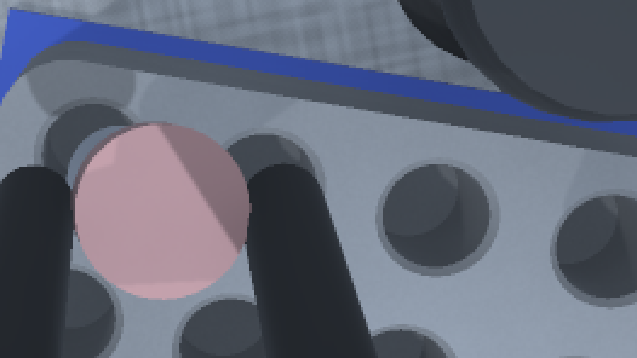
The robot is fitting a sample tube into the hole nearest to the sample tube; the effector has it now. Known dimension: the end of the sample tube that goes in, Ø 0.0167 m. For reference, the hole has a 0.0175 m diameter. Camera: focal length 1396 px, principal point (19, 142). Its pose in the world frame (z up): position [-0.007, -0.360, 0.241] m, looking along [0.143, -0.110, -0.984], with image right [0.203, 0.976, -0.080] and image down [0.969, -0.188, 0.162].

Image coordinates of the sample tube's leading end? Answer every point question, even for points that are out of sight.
(120, 179)

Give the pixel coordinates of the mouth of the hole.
(93, 156)

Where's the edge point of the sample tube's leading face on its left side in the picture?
(72, 179)

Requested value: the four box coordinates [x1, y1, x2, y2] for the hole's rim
[41, 105, 145, 207]

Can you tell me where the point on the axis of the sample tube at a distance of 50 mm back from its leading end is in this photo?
(157, 207)

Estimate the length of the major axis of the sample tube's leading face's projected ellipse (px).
98 px

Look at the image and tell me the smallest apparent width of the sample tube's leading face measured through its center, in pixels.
97 px

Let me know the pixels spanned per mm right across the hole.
6.0

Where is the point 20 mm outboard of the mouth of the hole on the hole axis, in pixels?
(89, 179)

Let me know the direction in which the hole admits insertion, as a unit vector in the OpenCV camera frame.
[0.08, -0.16, 0.98]

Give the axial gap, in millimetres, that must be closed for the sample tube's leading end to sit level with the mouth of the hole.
Unclear when looking along the axis: probably 3 to 28 mm. A side view would help.

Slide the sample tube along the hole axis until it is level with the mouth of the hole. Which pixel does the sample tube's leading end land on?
(121, 158)

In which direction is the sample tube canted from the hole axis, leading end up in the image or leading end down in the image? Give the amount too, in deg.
Down, 7.0 degrees

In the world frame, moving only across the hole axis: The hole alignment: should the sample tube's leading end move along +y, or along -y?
-y

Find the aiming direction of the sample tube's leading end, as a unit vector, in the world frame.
[0.10, -0.12, -0.99]

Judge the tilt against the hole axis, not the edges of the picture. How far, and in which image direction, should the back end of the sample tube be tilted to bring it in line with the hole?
5.3° to the left

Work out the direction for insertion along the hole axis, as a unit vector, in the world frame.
[0.00, 0.00, -1.00]

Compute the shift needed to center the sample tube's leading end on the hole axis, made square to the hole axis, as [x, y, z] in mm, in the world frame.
[-1.1, -4.6, 0.0]
